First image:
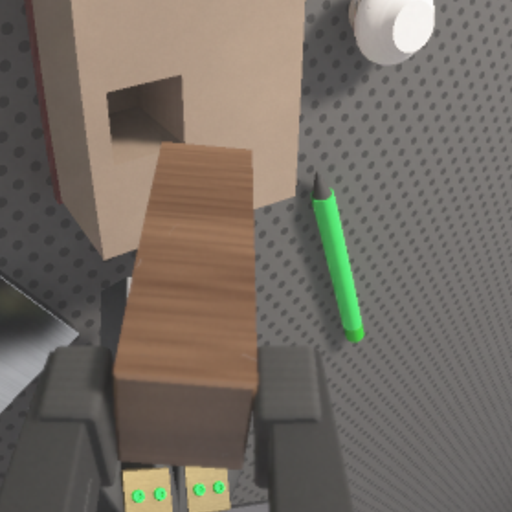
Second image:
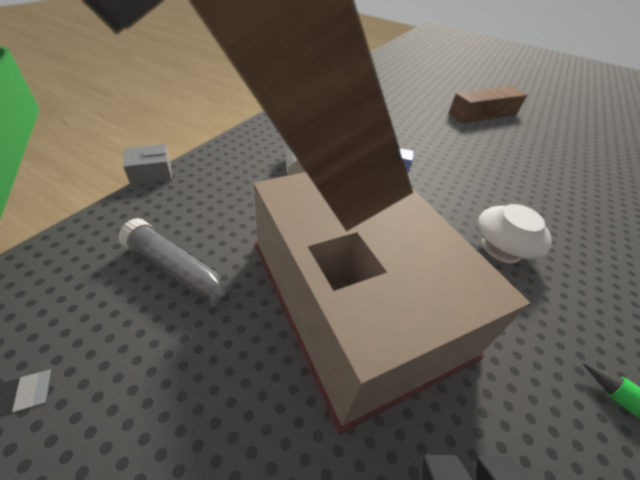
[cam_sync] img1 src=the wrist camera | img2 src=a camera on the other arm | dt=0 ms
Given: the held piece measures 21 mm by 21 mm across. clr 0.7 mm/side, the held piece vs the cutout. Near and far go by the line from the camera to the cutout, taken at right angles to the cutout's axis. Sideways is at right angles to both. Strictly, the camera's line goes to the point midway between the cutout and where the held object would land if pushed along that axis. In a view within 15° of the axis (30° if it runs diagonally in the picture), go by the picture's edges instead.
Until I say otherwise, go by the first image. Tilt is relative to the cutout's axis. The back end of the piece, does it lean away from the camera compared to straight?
No
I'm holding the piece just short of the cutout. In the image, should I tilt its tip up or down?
Down
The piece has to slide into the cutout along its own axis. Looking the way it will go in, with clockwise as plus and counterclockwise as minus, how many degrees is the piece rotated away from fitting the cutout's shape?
+6°
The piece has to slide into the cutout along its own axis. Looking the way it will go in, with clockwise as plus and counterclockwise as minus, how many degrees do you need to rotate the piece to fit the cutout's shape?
-6°
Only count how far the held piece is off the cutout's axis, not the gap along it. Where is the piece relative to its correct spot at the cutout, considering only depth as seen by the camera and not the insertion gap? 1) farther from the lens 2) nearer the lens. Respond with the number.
1
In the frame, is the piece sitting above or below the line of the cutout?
Below
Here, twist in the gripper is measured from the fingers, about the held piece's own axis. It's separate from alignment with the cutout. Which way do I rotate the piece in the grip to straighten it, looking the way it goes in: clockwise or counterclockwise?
counterclockwise
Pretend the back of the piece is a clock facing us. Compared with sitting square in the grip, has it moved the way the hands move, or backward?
It has moved the way the hands move, 6°.
